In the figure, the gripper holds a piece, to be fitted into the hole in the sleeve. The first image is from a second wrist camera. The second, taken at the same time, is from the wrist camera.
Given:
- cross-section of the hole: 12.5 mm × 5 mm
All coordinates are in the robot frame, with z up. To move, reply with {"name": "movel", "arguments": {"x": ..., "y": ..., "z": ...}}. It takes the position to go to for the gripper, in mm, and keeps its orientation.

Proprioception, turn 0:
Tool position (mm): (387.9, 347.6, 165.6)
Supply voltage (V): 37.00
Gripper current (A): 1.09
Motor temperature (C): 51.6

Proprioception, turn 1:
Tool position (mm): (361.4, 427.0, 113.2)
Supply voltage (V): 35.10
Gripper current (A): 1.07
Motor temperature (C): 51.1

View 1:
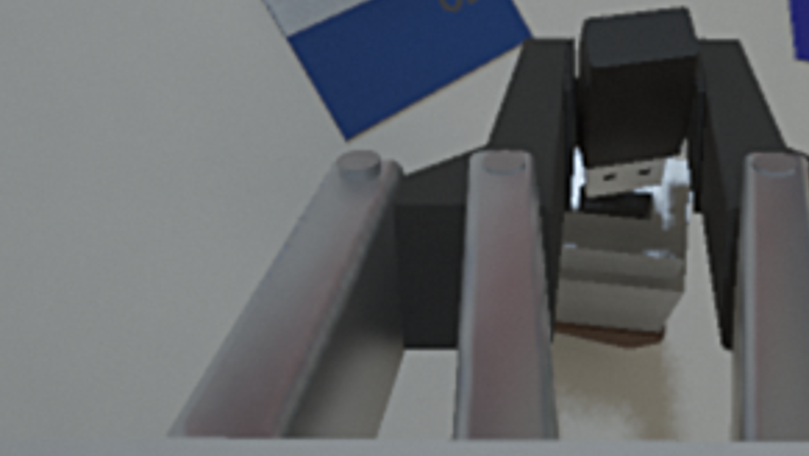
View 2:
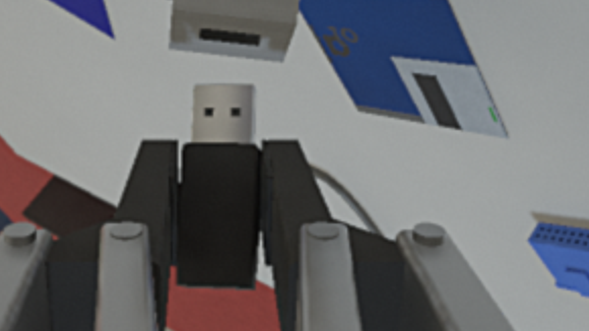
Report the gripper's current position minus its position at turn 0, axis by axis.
(-26.5, 79.4, -52.4)
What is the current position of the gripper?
(361.4, 427.0, 113.2)
